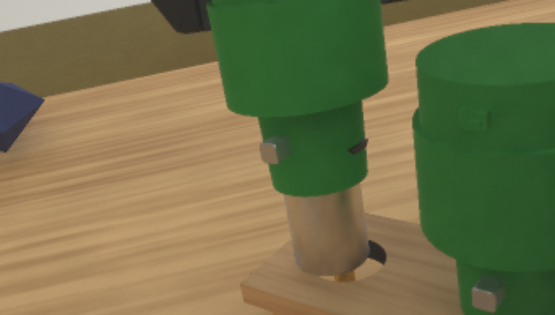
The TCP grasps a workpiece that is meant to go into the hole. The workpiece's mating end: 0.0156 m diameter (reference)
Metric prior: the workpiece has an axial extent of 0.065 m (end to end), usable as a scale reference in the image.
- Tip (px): (332, 257)
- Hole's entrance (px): (347, 258)
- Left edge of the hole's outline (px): (309, 263)
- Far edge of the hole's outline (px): (344, 238)
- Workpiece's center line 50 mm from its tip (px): (295, 16)
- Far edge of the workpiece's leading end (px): (330, 241)
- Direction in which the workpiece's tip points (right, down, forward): [0.16, 0.91, 0.37]
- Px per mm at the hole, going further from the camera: 2.7

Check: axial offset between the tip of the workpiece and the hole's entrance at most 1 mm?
Yes
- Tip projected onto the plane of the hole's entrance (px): (332, 260)
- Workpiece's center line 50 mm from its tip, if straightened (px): (296, 20)

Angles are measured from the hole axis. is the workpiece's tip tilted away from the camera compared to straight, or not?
no

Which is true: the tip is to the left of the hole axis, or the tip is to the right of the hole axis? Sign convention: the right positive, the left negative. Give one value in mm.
-3

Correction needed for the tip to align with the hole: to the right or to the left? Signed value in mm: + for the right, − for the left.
3
